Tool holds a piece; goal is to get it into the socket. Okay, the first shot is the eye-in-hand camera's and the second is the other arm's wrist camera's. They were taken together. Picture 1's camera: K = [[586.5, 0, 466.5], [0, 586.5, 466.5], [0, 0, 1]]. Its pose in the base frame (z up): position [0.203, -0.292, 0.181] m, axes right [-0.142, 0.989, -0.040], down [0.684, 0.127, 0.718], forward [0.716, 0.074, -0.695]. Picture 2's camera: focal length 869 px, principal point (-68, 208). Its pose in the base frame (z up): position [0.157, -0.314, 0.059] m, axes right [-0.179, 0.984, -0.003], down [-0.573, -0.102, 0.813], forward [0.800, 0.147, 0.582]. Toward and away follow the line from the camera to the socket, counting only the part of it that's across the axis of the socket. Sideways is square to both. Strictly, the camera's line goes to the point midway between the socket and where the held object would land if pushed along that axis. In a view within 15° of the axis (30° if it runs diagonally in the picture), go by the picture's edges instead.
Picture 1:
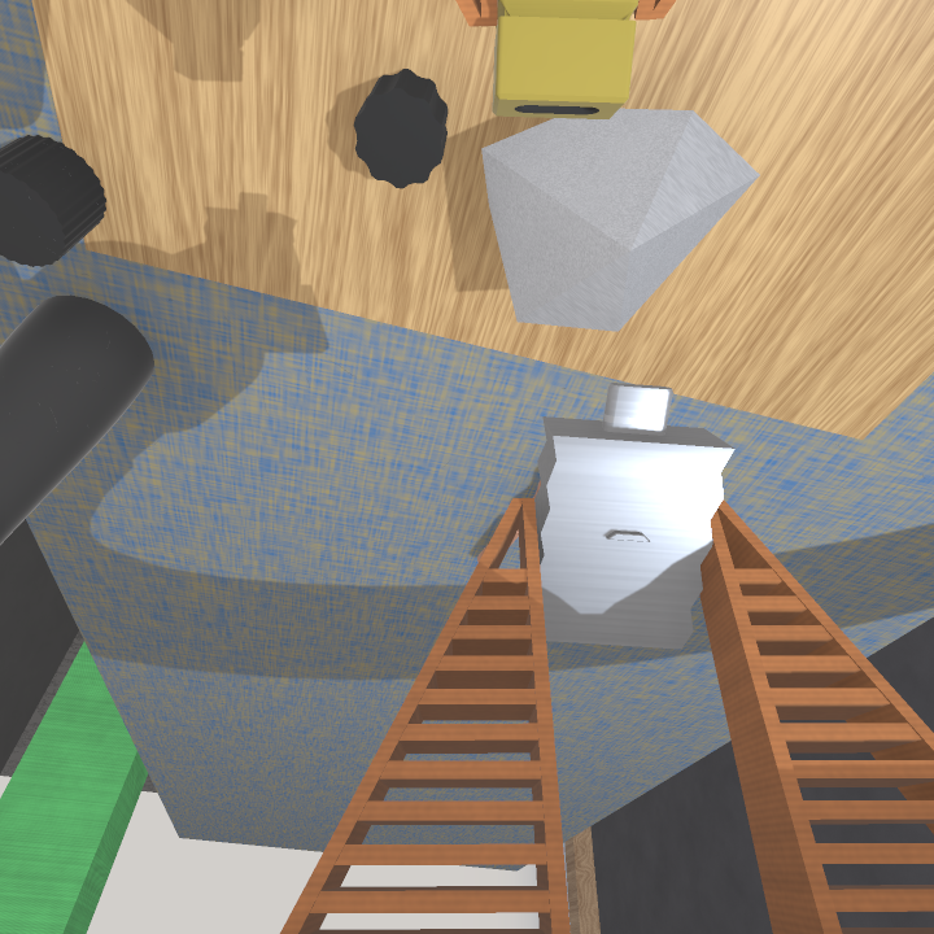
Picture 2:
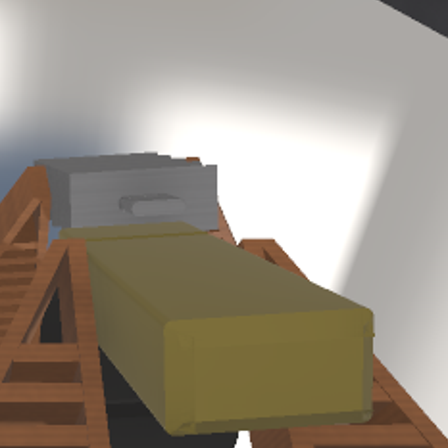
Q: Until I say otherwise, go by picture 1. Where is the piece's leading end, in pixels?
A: (641, 386)
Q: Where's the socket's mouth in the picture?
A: (556, 110)
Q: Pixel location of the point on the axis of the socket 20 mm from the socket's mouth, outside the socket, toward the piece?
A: (543, 314)
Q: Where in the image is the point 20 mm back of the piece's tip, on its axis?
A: (614, 541)
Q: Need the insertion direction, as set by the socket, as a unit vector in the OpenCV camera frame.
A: [0.03, -0.95, -0.32]
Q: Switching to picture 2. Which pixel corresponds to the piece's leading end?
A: (158, 207)
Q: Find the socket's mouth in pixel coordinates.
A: (122, 260)
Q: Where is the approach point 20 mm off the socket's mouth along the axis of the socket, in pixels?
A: (80, 227)
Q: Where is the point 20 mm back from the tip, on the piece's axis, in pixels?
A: (113, 190)
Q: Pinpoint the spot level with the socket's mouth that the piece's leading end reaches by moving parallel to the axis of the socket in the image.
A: (242, 246)
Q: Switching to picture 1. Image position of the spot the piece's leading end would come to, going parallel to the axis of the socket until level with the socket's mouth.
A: (674, 115)
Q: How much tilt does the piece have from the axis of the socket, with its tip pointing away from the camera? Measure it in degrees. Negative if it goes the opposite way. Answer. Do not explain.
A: 1
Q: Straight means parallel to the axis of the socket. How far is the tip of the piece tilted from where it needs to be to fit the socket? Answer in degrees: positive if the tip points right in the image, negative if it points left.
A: +3°
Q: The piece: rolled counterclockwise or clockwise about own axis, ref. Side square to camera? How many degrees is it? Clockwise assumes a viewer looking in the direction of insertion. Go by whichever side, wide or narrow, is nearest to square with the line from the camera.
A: 18° clockwise
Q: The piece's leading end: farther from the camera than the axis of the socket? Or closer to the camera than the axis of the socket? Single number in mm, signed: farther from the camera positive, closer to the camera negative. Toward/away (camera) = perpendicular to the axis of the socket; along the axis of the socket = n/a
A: 3.2
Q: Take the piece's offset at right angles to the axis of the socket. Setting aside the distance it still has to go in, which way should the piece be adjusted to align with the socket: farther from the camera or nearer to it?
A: Nearer
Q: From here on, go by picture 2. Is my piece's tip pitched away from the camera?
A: Yes.
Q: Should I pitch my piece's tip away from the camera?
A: No.
